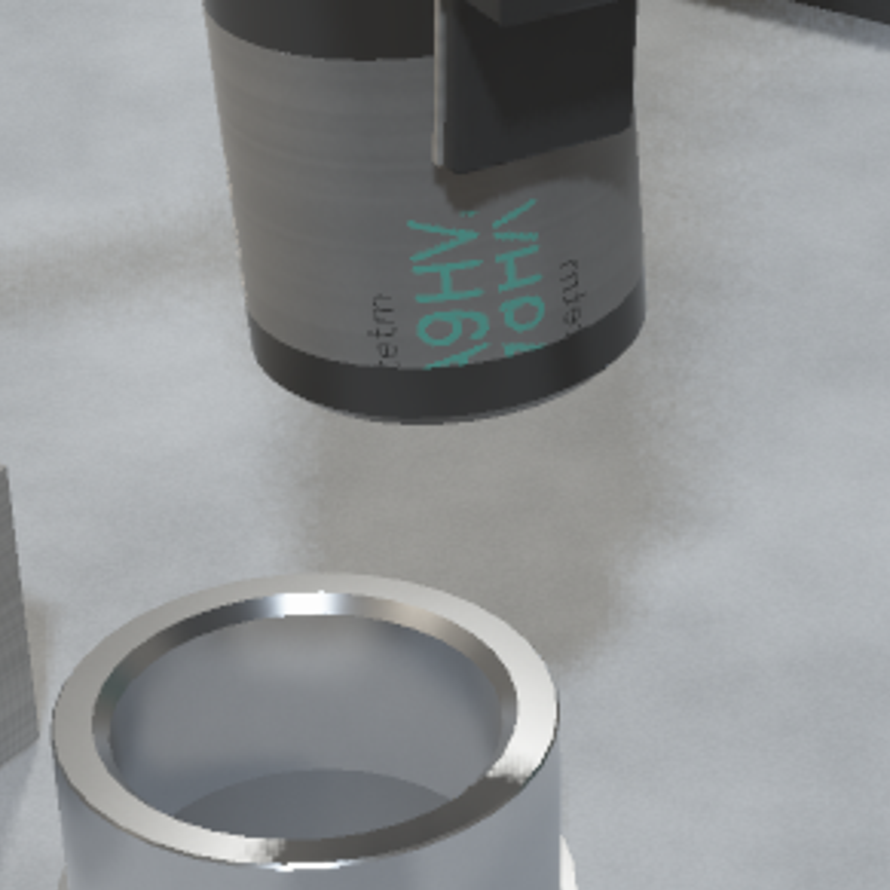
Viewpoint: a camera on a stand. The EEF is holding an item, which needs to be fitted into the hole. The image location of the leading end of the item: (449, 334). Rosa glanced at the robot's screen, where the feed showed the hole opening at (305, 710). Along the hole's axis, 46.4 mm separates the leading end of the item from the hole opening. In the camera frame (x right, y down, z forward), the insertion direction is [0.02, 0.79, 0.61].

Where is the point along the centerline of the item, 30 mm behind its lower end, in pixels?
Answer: (426, 99)

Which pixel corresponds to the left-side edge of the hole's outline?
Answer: (108, 718)

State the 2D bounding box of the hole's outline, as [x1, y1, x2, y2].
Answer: [107, 601, 501, 828]

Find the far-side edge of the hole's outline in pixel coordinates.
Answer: (304, 601)

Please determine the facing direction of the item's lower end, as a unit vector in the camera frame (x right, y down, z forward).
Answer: [0.09, 0.80, 0.59]

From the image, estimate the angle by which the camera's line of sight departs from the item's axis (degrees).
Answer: 62°

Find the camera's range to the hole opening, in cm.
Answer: 41.4 cm

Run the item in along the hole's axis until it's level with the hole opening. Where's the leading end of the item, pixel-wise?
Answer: (458, 656)

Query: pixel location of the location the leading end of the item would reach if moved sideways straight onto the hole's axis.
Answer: (285, 384)

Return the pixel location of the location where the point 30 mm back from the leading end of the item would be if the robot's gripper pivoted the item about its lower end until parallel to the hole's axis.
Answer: (443, 99)

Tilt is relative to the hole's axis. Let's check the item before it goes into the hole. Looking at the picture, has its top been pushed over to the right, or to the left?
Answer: Left

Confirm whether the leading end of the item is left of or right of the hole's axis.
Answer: right

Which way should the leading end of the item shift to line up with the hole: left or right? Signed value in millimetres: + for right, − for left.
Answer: -19.6

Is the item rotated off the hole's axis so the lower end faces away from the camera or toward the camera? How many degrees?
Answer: toward, 1°

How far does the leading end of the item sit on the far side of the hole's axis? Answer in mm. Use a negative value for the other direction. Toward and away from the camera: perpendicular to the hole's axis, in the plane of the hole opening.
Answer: 10.5

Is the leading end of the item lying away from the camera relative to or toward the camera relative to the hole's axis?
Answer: away
